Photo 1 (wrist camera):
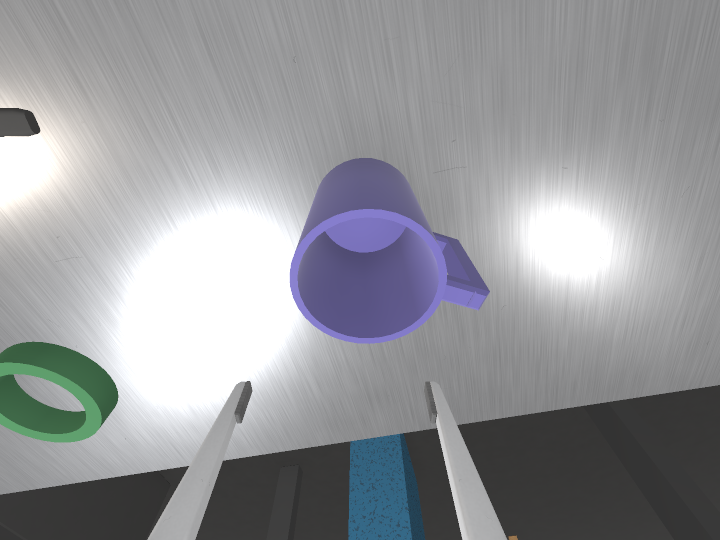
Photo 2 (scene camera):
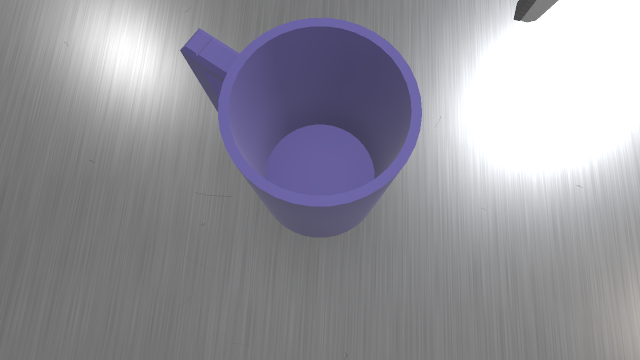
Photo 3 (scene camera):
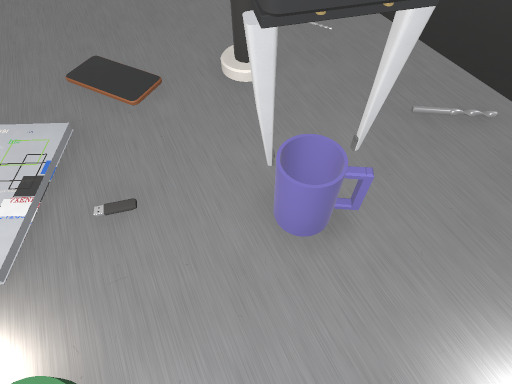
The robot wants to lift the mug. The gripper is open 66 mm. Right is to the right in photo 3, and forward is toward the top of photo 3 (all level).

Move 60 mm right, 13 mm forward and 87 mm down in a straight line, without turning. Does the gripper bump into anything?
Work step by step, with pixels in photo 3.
Path of the gripper's tip: (312, 156) to (356, 201)
Height above the table: 129 mm to 42 mm
After 42 mm, a finger hits the mug at (298, 184).
Answer: Yes
